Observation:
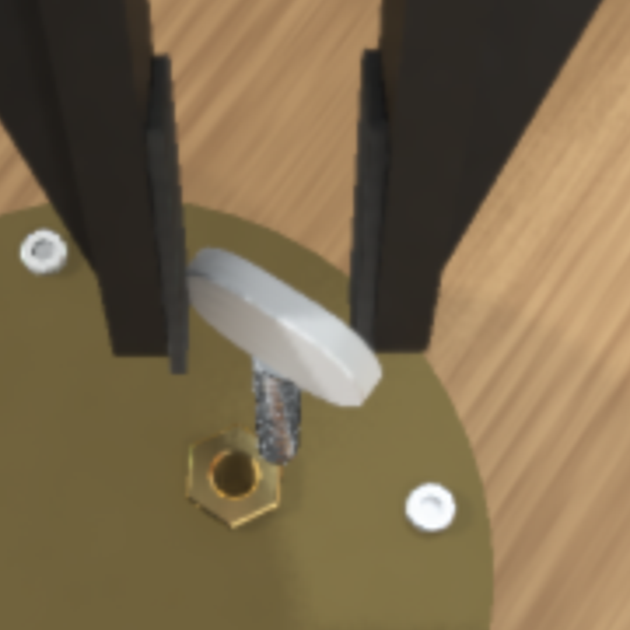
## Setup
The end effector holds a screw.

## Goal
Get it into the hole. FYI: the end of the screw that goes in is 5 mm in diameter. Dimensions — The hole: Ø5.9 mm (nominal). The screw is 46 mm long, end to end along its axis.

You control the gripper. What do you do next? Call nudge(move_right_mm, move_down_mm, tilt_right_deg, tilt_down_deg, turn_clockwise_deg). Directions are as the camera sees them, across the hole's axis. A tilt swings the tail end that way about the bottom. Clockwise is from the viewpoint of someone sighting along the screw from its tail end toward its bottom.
nudge(-5.6, -0.2, 1, 5, 0)
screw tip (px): (277, 445)
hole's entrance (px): (234, 474)
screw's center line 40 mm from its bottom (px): (278, 325)
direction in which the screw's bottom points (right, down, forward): [0.05, 0.33, 0.94]
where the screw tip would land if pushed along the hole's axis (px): (276, 475)
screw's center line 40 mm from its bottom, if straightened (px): (283, 360)
